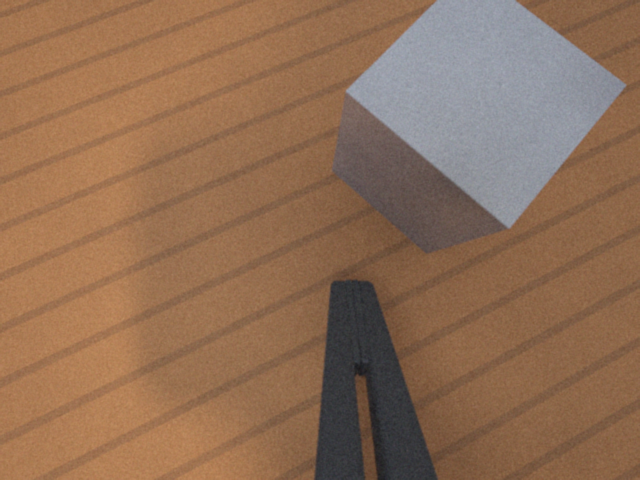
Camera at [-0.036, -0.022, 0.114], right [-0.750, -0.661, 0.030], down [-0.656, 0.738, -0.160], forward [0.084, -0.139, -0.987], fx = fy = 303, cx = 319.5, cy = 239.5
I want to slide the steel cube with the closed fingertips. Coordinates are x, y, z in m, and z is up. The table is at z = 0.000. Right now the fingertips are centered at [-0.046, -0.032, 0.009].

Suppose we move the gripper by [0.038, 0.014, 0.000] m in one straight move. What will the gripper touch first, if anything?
Nothing

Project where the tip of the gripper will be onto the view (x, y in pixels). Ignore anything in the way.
[242, 244]
